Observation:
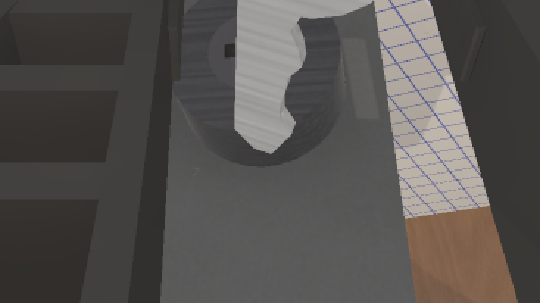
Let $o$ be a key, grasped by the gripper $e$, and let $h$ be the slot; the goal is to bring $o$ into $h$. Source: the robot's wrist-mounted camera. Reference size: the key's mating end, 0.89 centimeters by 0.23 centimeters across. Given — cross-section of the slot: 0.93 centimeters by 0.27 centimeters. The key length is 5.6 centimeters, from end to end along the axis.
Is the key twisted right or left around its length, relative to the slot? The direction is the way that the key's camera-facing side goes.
left
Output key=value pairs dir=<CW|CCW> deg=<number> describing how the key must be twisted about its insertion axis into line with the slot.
dir=CCW deg=19
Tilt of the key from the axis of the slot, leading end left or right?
left
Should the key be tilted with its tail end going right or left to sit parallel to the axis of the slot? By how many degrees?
left, 13°
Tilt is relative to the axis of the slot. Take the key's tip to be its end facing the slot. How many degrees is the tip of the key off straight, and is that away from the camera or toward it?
8°, toward the camera
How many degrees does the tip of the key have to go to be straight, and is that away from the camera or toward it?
8°, away from the camera
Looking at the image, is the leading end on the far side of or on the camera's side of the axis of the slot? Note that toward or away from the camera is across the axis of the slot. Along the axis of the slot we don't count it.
camera's side
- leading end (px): [265, 144]
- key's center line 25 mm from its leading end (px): [273, 23]
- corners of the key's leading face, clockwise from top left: [259, 135], [276, 141], [271, 154], [254, 148]
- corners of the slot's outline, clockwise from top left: [224, 44], [279, 40], [279, 54], [224, 58]
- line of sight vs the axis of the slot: 33°
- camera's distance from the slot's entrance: 11.6 cm
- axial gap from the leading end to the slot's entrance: 1.5 mm
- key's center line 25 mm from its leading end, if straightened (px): [236, 55]
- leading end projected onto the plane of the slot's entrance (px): [266, 149]
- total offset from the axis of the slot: 17.4 mm
